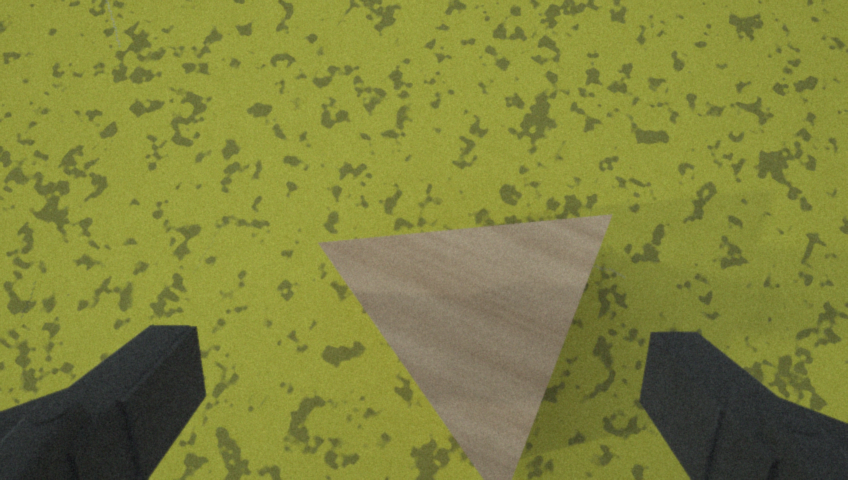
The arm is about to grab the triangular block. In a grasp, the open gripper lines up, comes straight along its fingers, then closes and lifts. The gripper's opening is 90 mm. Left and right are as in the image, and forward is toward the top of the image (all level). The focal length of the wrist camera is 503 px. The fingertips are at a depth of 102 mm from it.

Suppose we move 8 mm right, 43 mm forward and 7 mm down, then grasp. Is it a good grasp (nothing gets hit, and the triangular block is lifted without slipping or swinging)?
No.

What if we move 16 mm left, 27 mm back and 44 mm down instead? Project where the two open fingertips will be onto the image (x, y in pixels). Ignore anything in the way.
(203, 458) and (527, 462)

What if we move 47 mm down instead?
(270, 357) and (575, 361)

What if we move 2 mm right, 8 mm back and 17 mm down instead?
(239, 393) and (625, 398)
